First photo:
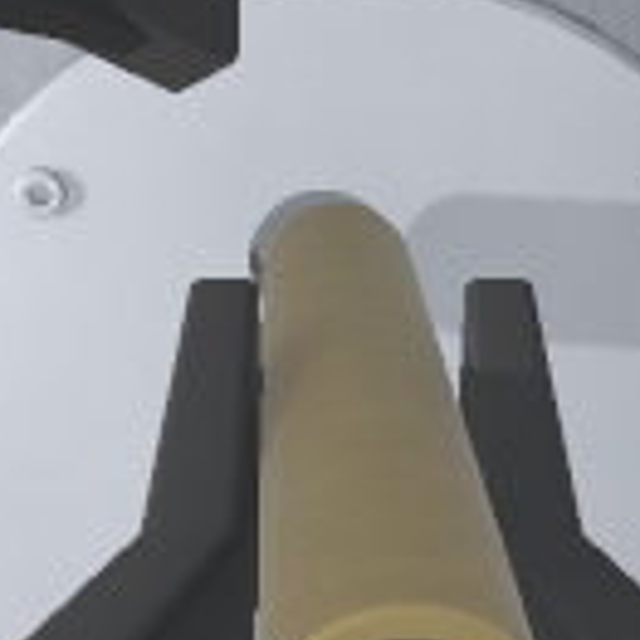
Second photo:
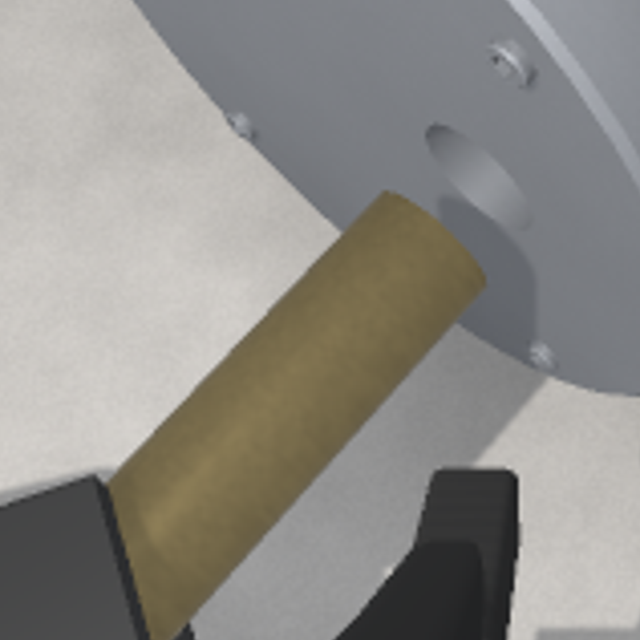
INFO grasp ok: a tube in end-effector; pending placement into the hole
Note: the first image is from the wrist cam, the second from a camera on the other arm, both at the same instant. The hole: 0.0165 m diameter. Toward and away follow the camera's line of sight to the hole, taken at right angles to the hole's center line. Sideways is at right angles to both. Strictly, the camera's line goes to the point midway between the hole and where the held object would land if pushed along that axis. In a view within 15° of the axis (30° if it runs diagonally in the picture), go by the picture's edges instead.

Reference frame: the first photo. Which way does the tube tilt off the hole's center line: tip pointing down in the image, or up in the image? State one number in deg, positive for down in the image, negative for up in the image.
1
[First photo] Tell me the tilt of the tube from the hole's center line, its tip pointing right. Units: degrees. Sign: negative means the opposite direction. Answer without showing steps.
-2
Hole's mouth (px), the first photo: (322, 261)
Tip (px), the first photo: (337, 275)
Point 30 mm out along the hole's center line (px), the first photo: (320, 338)
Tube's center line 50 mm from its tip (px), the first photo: (359, 417)
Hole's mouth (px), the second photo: (478, 178)
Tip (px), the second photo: (432, 241)
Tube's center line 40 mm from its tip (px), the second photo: (186, 510)
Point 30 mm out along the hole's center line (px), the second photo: (295, 362)
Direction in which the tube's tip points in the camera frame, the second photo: [0.61, -0.73, 0.30]
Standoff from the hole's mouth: 8.9 mm
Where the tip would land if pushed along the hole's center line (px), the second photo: (484, 189)
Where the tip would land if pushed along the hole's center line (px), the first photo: (337, 255)
